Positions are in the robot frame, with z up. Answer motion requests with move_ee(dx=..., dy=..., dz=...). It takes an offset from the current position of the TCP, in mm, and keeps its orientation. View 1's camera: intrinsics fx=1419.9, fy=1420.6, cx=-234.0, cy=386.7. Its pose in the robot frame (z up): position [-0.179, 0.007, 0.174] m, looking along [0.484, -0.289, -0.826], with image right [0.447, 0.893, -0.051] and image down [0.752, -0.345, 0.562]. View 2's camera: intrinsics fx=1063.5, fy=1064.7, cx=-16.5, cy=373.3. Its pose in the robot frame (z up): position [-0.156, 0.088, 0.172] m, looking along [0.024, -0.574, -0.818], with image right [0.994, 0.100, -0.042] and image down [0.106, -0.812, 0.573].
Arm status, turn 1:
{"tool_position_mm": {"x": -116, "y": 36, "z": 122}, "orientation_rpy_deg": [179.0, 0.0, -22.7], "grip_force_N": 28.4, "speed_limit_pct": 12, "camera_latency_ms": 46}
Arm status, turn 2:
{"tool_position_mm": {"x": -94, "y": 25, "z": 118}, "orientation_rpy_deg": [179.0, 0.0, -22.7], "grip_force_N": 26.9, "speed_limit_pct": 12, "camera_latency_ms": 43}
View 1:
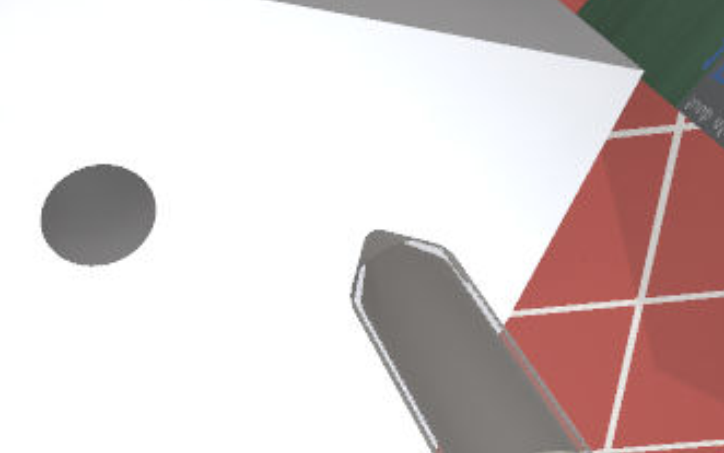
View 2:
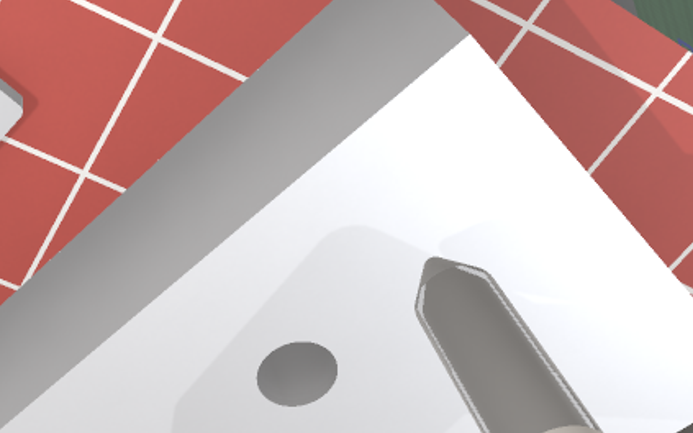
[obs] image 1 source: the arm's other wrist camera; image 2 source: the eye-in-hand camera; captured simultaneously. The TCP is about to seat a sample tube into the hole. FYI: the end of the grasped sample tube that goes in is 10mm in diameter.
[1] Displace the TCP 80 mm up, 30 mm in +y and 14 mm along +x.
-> move_ee(dx=14, dy=30, dz=80)

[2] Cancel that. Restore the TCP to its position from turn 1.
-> move_ee(dx=-22, dy=11, dz=4)

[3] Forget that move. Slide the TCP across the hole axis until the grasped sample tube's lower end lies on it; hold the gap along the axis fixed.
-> move_ee(dx=-10, dy=-24, dz=0)
